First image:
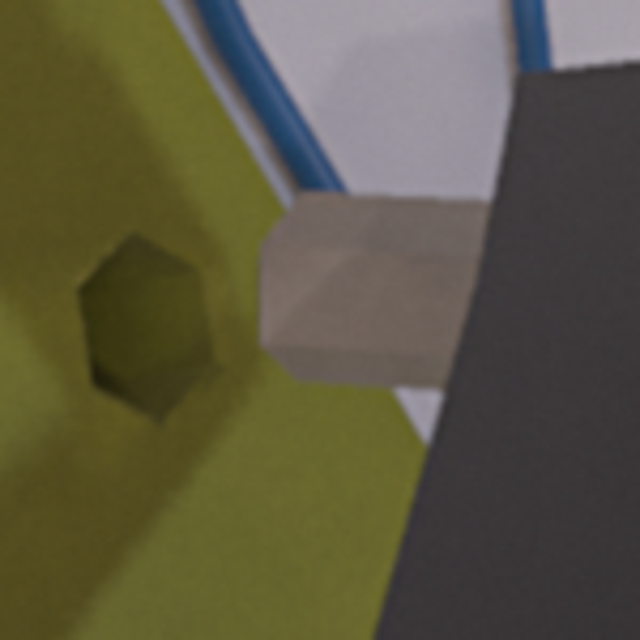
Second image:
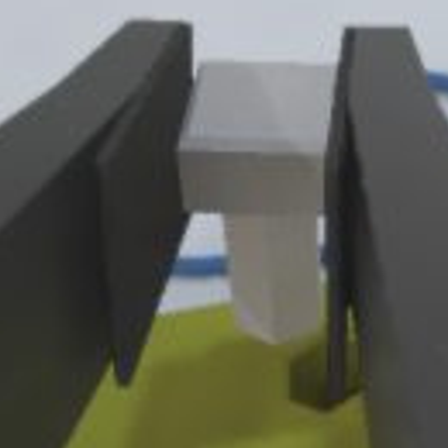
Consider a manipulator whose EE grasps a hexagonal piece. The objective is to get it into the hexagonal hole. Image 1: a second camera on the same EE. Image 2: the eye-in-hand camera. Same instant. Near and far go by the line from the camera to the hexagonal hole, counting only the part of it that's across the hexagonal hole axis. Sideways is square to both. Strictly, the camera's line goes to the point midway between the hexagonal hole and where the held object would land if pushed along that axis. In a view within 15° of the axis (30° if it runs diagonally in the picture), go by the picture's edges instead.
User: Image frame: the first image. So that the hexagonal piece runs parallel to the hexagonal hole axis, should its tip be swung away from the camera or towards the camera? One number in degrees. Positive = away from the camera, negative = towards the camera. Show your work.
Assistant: If it were straight, the hexagonal piece would be seen about 47° from end-on
It's seen about 64° from end-on
Its rear end leans 64 - 47 = 17° away from the camera, so its tip points towards the camera
Final answer: +17
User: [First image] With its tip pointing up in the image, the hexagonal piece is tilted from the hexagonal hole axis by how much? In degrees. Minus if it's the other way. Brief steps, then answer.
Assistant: Tip at (294, 285)
10 mm back along its center line: (445, 294)
If it were straight, that would be at (417, 261)
The difference has a component of 38.7 px down in the image
At about 16.96 px/mm, that's 38.7 / 16.96 = 2.3 mm
Its rear end leans asin(2.3 / 10) = 13° that way, so its tip points up in the image
Final answer: +13
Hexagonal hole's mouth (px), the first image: (154, 324)
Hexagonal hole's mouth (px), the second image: (327, 370)
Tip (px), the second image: (278, 313)
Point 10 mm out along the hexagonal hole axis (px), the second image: (296, 326)
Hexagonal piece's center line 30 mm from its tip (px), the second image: (264, 109)
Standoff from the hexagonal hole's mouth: 13.3 mm
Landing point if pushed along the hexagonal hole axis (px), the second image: (320, 373)
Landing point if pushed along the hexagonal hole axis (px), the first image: (144, 315)
